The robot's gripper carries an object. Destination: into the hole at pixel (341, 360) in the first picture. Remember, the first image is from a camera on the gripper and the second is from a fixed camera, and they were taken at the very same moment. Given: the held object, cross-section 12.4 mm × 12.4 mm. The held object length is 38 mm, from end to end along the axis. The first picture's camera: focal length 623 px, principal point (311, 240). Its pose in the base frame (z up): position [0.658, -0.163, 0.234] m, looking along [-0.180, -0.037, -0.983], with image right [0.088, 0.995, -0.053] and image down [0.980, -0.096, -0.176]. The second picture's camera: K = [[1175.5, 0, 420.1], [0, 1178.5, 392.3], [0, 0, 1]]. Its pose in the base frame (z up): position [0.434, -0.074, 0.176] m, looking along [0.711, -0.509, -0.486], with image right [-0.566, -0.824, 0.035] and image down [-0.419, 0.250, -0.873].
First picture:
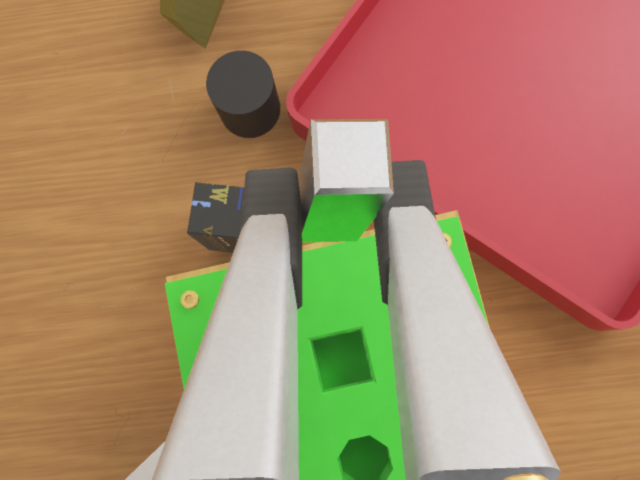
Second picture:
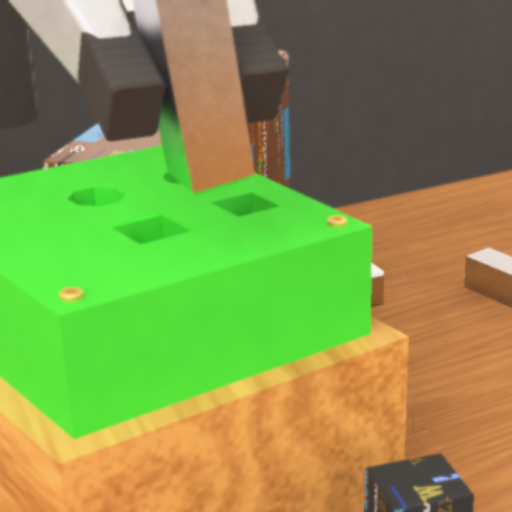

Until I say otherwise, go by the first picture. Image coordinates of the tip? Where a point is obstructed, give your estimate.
(326, 214)
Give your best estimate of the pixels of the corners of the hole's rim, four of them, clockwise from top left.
(309, 339), (361, 328), (373, 381), (321, 392)
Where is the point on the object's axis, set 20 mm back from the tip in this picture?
(338, 187)
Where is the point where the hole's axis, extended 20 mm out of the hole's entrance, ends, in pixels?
(341, 361)
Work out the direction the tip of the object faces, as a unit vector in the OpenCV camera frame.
[-0.09, 0.21, 0.97]
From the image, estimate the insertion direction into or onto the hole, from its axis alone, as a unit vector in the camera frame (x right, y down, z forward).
[0.05, 0.18, 0.98]
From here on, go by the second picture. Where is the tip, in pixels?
(211, 177)
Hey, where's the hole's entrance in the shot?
(152, 227)
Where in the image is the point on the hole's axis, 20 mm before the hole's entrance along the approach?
(144, 135)
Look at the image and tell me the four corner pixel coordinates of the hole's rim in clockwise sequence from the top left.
(110, 225), (162, 212), (193, 229), (141, 243)
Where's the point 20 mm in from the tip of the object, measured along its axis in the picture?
(192, 72)
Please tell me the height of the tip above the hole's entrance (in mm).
20.4
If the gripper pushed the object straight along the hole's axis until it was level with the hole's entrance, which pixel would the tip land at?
(217, 278)
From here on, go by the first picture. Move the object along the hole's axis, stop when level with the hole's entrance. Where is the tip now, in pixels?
(328, 232)
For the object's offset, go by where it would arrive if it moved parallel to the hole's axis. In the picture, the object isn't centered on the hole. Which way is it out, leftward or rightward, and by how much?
Leftward, 2.9 mm
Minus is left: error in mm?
-2.9 mm
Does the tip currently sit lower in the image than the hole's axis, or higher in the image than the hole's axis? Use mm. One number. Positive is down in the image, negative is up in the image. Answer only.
-30.9
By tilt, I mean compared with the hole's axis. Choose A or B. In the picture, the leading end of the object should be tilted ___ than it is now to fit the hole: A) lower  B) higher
B
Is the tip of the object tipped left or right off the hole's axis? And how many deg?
8.0° left
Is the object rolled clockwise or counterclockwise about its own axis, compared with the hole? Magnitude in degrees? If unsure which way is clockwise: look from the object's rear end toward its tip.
9.9° clockwise
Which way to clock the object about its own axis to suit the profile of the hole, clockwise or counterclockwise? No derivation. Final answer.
Counterclockwise
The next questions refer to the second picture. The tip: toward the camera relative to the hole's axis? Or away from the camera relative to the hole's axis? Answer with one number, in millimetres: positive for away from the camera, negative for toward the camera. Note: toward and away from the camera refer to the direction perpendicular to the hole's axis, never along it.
-28.5
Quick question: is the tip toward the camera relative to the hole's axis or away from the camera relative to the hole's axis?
Toward
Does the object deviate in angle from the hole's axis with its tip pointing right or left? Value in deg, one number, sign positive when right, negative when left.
7.0
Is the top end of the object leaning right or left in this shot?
Left.
